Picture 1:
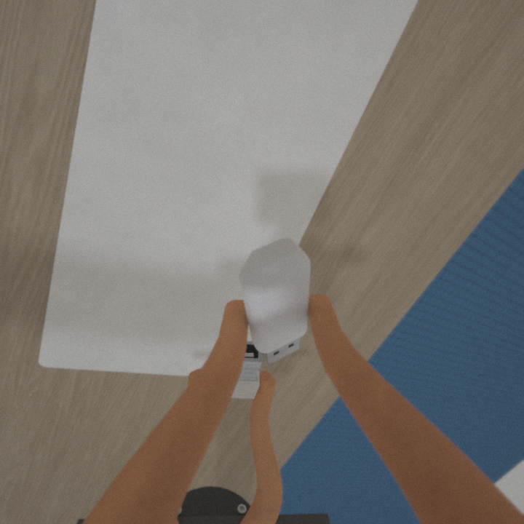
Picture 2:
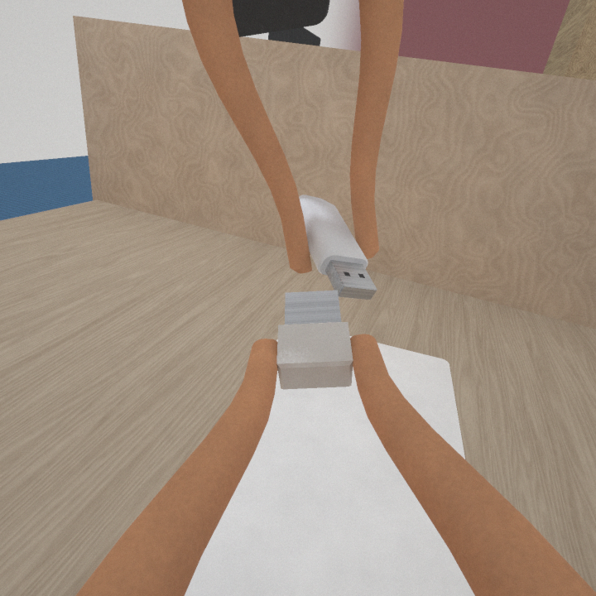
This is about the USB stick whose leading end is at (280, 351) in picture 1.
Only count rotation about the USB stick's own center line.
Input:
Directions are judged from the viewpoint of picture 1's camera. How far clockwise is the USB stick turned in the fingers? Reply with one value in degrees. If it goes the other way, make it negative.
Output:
-24.8
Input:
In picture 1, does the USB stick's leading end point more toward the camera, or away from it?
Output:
Away
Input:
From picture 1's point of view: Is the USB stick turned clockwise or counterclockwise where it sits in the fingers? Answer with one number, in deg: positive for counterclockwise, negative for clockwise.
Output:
24.8
